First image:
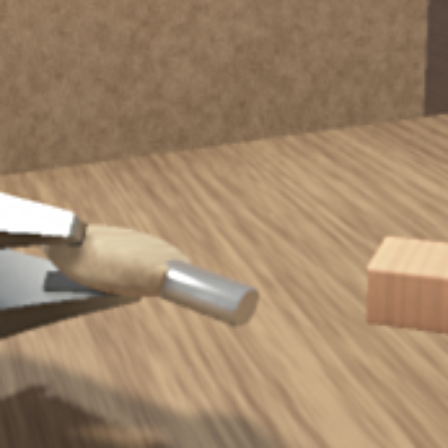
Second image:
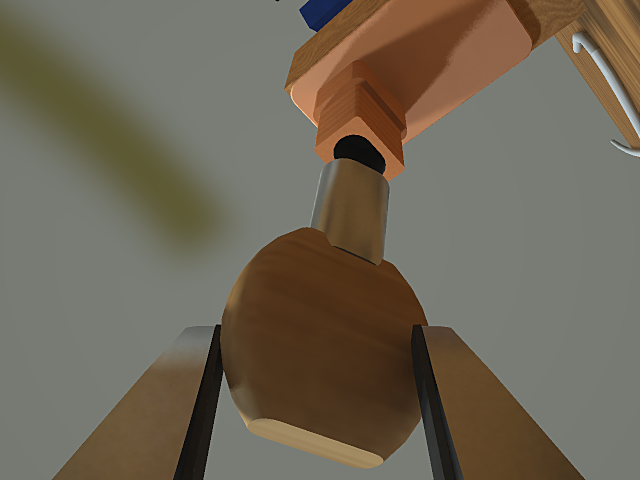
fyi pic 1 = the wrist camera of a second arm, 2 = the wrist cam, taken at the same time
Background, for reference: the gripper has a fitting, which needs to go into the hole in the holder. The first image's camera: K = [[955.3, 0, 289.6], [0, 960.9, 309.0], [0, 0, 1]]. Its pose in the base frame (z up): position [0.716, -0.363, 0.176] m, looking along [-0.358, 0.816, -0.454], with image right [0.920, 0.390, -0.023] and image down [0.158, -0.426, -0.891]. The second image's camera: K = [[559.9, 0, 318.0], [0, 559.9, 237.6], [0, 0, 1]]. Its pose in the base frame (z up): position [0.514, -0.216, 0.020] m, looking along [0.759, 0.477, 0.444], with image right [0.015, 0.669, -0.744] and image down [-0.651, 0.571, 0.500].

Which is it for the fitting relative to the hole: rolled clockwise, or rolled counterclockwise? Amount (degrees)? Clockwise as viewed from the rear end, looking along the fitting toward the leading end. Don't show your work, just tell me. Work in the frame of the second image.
Counterclockwise, 20 degrees
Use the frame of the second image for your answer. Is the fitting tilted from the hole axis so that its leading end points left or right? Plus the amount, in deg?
Right, 5 degrees
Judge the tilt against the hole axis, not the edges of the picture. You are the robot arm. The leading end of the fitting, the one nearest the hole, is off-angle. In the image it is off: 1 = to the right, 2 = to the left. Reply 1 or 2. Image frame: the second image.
1
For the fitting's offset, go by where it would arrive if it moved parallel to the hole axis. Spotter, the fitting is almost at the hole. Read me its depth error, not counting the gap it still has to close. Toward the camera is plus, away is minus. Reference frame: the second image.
+13.1 mm
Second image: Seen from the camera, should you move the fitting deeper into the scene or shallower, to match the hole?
Deeper
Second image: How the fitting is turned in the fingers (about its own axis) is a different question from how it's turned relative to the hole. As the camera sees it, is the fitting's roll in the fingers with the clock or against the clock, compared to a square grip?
with the clock
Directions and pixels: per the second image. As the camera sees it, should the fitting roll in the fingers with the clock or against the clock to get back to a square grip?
against the clock
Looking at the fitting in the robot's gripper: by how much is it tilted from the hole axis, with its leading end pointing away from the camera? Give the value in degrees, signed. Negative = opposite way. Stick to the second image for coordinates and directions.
-12
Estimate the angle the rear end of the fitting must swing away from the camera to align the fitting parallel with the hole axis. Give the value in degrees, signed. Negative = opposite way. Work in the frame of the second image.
-12
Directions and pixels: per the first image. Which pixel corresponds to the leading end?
(246, 308)
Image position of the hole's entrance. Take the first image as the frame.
(377, 279)
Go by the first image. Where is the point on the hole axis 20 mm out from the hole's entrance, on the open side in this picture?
(304, 270)
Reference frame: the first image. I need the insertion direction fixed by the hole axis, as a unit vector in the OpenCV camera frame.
[0.95, 0.12, -0.29]
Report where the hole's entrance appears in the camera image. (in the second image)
(359, 159)
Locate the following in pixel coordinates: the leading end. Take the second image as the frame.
(355, 180)
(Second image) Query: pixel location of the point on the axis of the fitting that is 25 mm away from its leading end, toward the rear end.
(341, 271)
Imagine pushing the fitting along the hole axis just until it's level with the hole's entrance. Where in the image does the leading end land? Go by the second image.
(357, 115)
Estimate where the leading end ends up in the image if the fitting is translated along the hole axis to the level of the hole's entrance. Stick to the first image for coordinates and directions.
(366, 324)
